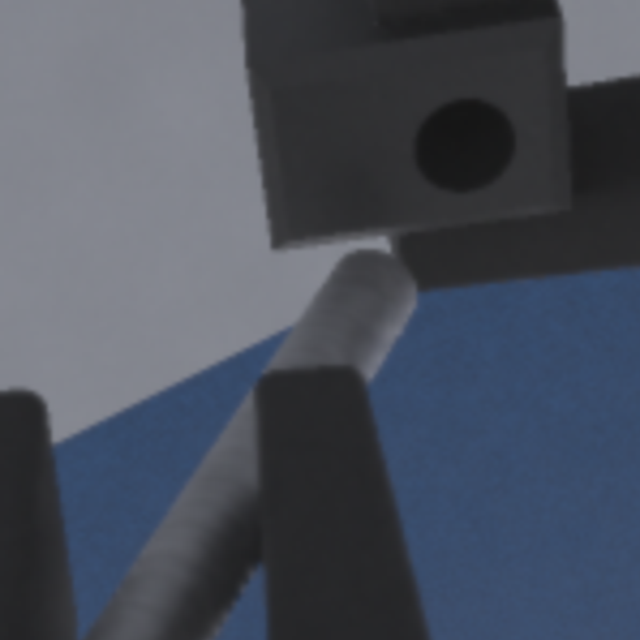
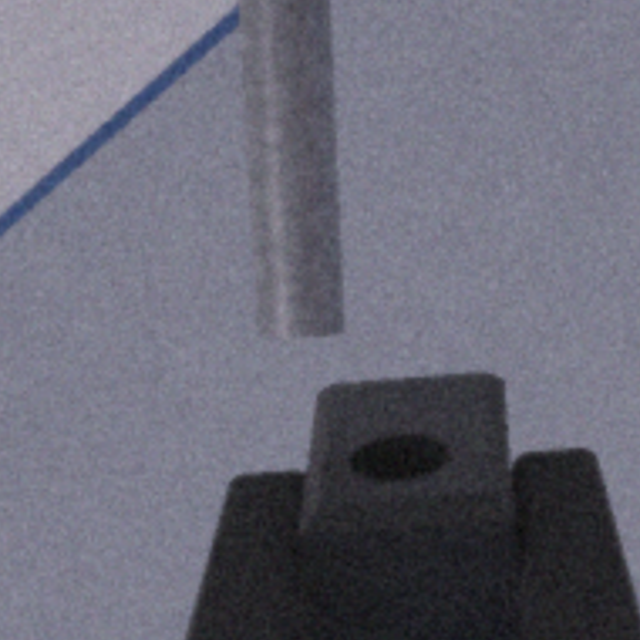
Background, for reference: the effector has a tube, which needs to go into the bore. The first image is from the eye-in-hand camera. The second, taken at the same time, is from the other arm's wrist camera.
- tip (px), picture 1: (373, 289)
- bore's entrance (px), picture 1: (464, 146)
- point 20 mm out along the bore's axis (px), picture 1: (491, 264)
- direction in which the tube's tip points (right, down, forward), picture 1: [0.37, -0.61, 0.70]
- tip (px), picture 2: (301, 335)
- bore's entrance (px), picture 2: (399, 457)
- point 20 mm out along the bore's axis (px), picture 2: (373, 226)
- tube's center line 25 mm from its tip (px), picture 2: (285, 25)
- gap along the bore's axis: 7.7 mm
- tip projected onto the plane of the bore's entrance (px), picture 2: (313, 416)
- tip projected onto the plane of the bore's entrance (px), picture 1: (367, 244)
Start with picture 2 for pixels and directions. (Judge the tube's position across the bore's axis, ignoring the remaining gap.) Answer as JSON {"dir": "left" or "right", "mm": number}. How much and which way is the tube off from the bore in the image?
{"dir": "left", "mm": 6.9}
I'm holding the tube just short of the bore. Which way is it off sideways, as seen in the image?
Left.
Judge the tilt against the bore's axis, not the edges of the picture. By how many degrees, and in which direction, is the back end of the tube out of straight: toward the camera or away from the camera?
21°, away from the camera
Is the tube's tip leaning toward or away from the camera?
It's leaning toward the camera.
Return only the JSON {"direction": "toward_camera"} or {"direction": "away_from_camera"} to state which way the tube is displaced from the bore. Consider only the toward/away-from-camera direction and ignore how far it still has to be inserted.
{"direction": "away_from_camera"}
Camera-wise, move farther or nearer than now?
Nearer
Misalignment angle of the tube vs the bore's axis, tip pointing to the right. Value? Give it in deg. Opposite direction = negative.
-5
